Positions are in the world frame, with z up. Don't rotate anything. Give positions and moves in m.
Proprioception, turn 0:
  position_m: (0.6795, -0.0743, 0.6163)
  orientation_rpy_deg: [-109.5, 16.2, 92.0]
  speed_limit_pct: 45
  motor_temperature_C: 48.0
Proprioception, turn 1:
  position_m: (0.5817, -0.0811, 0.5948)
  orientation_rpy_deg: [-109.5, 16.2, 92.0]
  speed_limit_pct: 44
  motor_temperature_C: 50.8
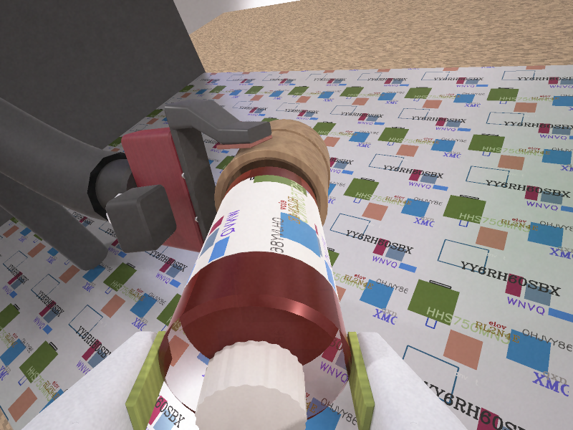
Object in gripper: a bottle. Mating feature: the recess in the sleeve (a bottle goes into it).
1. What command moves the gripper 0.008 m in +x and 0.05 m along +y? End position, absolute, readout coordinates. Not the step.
(0.5897, -0.0311, 0.5948)

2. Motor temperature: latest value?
50.8 C

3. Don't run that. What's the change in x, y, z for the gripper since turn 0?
(-0.0978, -0.0068, -0.0215)
